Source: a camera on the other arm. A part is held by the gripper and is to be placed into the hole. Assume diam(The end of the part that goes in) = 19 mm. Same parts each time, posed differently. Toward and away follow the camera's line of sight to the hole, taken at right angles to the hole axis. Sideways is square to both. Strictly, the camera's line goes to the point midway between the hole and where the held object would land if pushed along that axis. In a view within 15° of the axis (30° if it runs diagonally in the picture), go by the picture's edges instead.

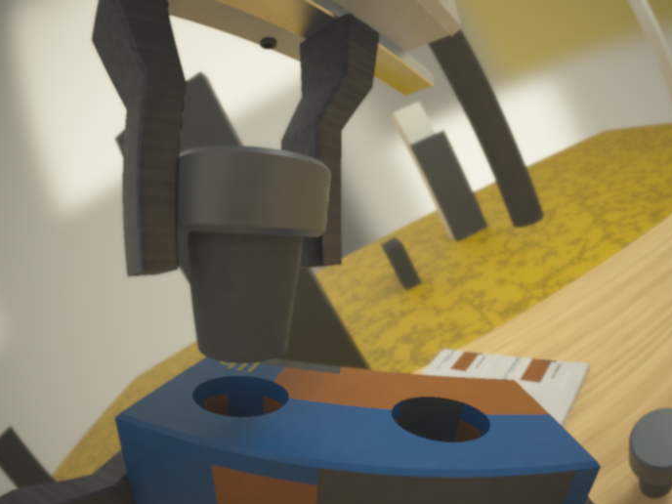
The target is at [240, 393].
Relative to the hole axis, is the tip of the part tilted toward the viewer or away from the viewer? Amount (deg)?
away, 3°

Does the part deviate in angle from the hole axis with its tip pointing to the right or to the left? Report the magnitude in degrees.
right, 1°

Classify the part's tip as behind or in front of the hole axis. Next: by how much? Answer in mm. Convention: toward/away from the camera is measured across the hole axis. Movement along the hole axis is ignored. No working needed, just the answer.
in front, 5.8 mm

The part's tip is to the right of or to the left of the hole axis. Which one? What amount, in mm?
right, 0.4 mm
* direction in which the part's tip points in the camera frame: [-0.09, 0.98, 0.17]
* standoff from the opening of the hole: 11.9 mm

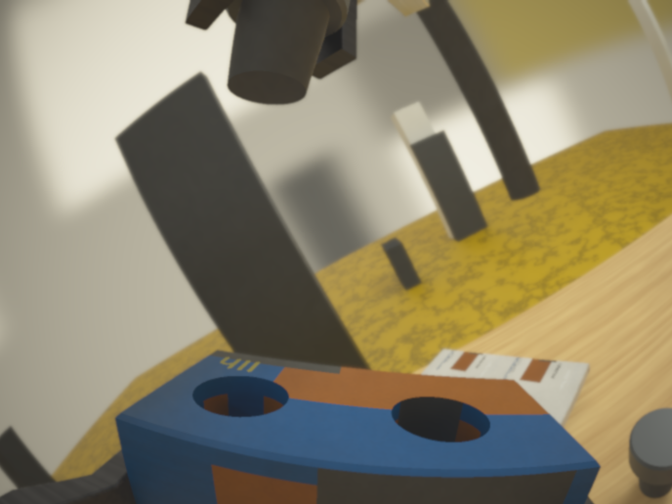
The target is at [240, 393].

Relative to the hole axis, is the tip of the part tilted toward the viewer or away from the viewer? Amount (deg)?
0°

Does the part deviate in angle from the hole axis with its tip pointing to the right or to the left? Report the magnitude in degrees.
0°

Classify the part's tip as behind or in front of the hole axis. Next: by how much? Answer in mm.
0.0 mm

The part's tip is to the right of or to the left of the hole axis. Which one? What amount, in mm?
0.0 mm
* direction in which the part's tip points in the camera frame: [-0.10, 0.99, 0.12]
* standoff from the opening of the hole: 59.9 mm

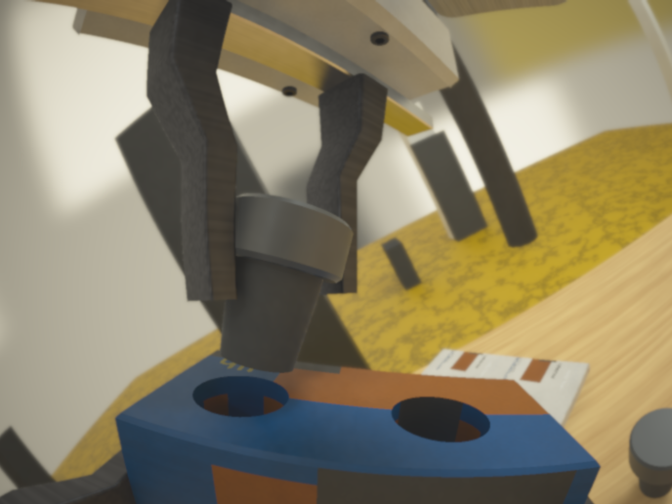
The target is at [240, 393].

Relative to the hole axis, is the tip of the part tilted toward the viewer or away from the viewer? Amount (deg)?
toward, 7°

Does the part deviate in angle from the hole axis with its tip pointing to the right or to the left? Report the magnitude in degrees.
left, 11°

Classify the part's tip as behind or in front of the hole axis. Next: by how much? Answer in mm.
behind, 4.0 mm

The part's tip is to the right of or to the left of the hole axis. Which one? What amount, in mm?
right, 3.3 mm
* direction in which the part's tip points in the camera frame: [-0.24, 0.97, -0.06]
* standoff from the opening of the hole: 5.8 mm

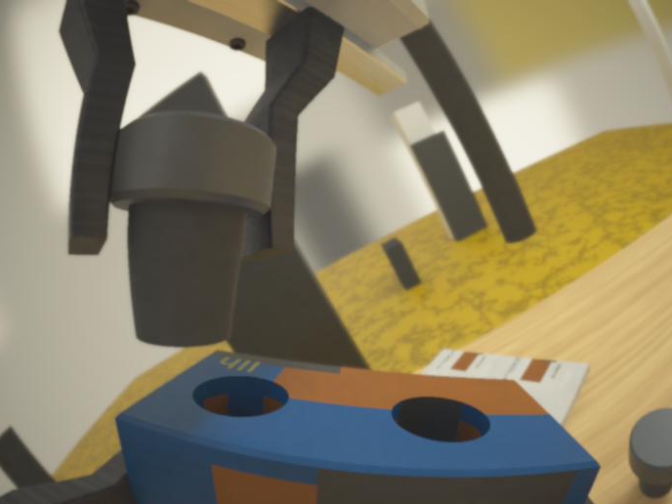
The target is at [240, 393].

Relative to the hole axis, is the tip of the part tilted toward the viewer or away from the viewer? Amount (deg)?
toward, 2°

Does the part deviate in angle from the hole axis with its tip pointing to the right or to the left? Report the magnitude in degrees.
0°

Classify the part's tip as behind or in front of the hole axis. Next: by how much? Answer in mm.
in front, 9.0 mm

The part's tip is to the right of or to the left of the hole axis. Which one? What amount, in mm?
left, 10.3 mm
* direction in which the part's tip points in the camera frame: [-0.07, 0.99, 0.09]
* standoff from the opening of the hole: 14.6 mm

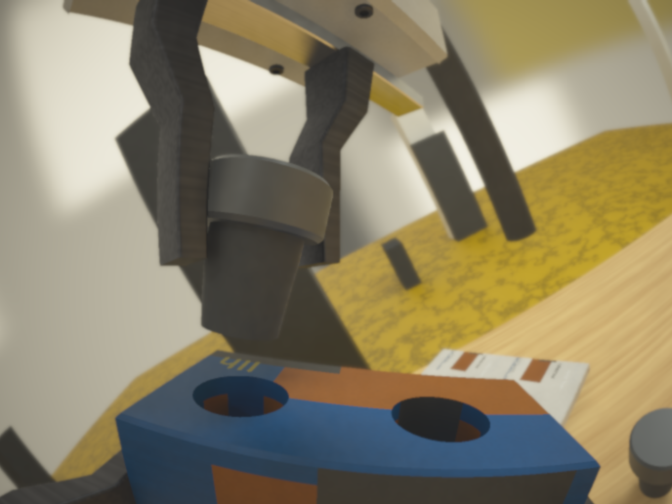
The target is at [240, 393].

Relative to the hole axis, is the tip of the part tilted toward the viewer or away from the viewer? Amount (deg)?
toward, 4°

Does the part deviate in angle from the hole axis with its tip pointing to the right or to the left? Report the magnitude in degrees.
left, 7°

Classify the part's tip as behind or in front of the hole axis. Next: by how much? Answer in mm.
behind, 3.0 mm

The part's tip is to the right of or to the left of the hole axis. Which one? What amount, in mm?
left, 0.2 mm
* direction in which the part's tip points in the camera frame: [-0.18, 0.98, 0.00]
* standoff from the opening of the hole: 12.4 mm

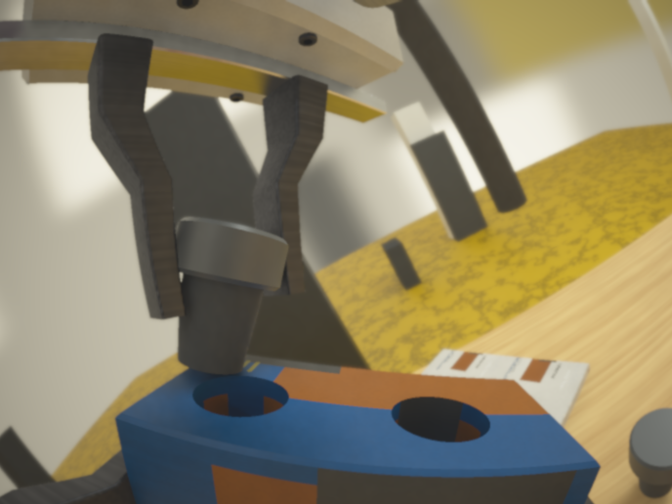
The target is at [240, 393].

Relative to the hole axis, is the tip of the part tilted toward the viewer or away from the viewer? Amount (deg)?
toward, 5°

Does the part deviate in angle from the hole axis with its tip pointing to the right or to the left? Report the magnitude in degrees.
left, 9°

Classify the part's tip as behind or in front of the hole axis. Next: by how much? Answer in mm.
behind, 13.8 mm

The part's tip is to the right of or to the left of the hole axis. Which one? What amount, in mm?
left, 6.5 mm
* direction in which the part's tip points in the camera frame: [-0.20, 0.98, -0.02]
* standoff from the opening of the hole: 1.5 mm
